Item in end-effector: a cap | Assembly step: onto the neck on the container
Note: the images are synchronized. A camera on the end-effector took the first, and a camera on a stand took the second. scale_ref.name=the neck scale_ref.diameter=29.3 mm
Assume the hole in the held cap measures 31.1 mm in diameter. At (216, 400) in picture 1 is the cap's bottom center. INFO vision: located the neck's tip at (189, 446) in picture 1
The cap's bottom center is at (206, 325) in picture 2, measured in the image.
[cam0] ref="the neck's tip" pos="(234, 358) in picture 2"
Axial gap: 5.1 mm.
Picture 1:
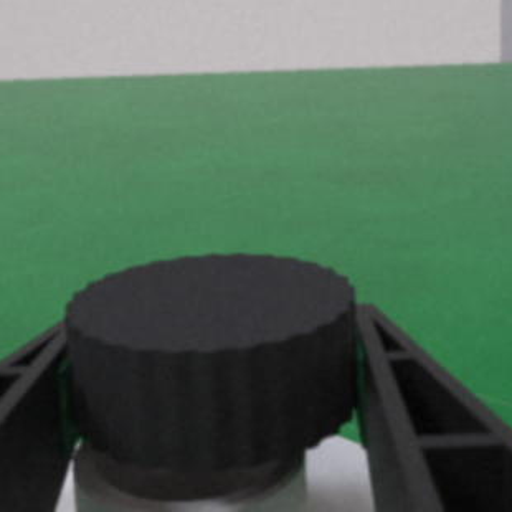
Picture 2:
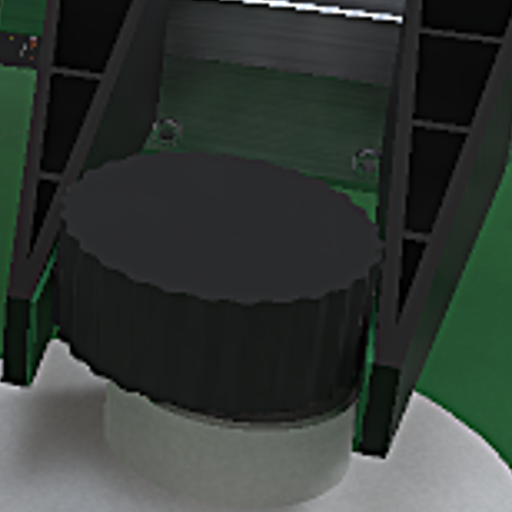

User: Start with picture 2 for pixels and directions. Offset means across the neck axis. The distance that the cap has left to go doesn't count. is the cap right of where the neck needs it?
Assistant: no
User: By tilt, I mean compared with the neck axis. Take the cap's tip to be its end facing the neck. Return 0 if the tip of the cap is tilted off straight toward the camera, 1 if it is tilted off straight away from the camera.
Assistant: 1
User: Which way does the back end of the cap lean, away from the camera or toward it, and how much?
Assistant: Toward the camera, 3 degrees.
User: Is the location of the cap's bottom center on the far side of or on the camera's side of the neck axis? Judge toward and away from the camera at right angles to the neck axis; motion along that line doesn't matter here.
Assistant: Camera's side
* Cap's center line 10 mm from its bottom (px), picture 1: (212, 325)
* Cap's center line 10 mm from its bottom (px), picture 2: (215, 250)
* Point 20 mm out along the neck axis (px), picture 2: (252, 206)
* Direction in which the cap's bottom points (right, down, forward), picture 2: [-0.02, 0.92, 0.39]
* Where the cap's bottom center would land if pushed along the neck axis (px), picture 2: (202, 363)
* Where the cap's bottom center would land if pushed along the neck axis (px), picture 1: (218, 436)
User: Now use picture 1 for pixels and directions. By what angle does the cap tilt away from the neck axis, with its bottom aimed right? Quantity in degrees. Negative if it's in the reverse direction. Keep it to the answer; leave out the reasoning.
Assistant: 1
